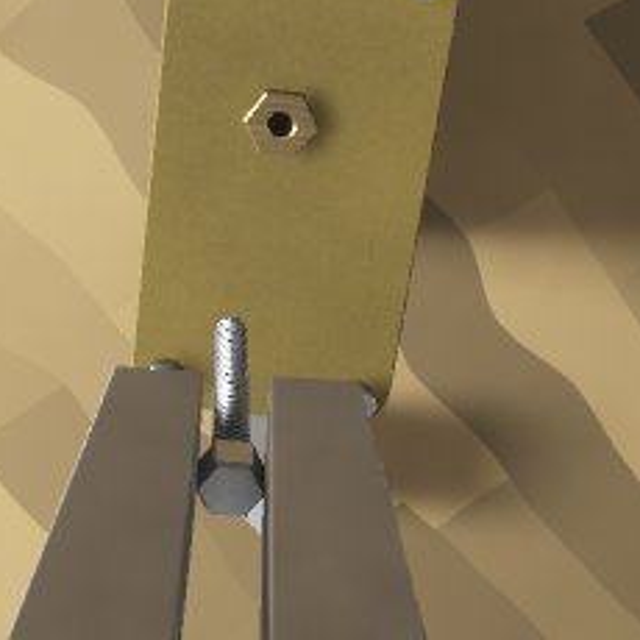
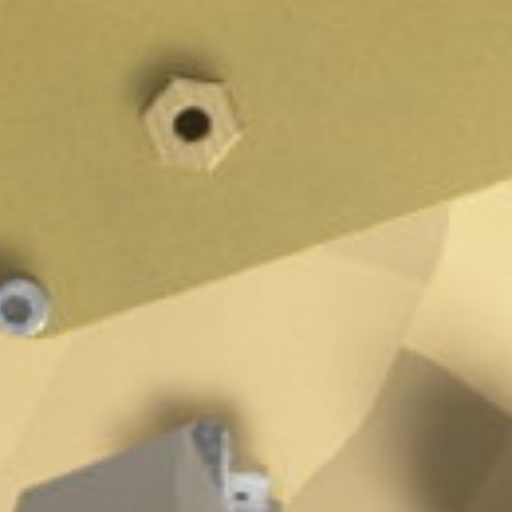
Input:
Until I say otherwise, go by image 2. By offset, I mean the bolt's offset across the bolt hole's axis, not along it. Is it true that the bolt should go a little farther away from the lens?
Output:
No
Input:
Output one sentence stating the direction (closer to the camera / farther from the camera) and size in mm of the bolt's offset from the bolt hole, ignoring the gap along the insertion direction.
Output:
The bolt is 4.4 mm farther from the camera.
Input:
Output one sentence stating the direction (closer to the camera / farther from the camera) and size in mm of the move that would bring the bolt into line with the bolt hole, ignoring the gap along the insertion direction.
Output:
Move it 4.4 mm closer to the camera.
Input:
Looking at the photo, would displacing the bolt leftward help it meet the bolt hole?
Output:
Yes
